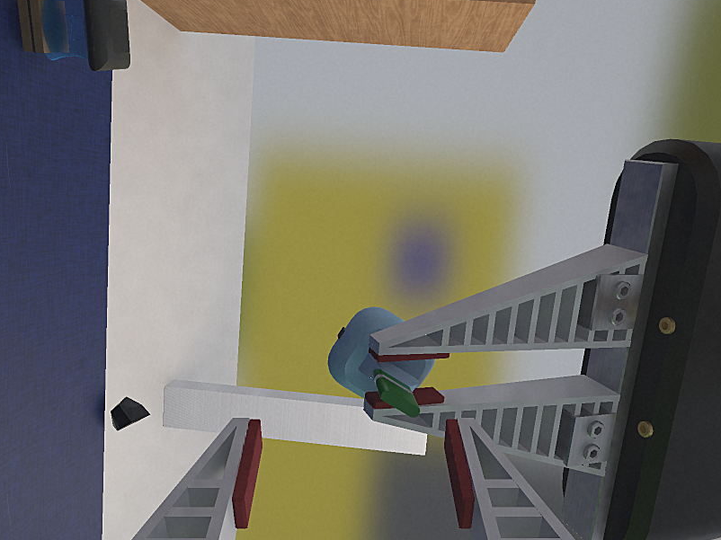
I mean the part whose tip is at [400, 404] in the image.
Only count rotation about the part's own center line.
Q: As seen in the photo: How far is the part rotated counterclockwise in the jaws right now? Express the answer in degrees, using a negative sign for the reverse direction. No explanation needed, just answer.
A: -29.7

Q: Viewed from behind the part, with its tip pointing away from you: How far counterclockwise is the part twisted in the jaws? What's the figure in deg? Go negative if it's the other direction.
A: 29.7
